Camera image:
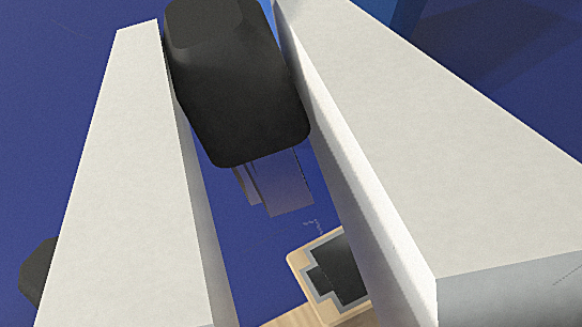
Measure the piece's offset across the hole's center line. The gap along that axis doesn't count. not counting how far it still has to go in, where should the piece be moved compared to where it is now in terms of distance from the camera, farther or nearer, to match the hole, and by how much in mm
nearer, 6 mm
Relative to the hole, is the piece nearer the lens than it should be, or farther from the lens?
Farther
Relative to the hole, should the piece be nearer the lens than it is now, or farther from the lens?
Nearer
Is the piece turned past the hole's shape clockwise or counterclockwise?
clockwise
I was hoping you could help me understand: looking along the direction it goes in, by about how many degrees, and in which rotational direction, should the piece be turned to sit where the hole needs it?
9° counterclockwise
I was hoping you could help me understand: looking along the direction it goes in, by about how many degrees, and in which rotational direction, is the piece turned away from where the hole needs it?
9° clockwise
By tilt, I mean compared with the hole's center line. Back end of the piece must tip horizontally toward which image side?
Left
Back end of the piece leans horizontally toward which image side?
Right
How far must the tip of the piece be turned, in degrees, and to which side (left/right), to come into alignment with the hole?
5 degrees, right
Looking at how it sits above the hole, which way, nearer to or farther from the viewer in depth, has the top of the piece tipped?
Toward the viewer
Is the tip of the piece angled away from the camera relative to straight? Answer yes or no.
yes
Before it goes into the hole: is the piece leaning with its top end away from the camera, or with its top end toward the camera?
toward
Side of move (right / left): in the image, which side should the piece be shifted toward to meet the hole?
Right
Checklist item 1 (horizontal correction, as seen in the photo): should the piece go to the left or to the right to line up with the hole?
Right
